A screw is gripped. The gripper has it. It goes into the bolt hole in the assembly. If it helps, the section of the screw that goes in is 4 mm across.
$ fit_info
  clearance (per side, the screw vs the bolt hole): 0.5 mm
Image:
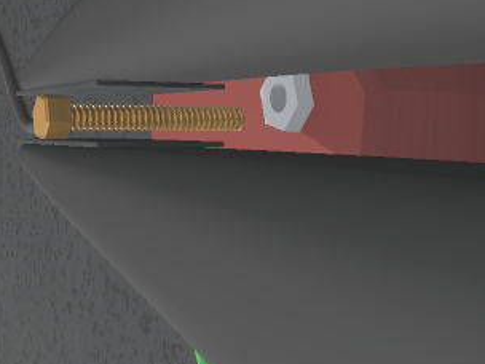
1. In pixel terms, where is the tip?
[238, 119]
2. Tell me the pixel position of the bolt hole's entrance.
[278, 97]
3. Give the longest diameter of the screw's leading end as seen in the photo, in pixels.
24 px
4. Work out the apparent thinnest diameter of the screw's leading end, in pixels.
13 px
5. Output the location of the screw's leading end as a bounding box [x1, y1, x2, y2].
[232, 107, 245, 131]
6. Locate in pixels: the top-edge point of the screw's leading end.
[239, 106]
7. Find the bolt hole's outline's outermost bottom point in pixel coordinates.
[277, 112]
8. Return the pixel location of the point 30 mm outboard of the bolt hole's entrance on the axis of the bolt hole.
[109, 92]
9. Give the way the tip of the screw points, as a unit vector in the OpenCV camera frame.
[0.95, -0.03, 0.32]
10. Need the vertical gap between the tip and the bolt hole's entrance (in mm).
7.2 mm
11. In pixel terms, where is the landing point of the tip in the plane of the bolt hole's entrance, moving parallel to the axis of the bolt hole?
[275, 119]
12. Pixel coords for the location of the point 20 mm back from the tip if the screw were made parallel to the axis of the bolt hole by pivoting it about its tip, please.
[124, 117]
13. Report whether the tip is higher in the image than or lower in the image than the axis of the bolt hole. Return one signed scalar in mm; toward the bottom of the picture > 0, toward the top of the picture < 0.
+3.6
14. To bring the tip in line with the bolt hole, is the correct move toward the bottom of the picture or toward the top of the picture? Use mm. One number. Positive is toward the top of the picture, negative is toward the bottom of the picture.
+3.6
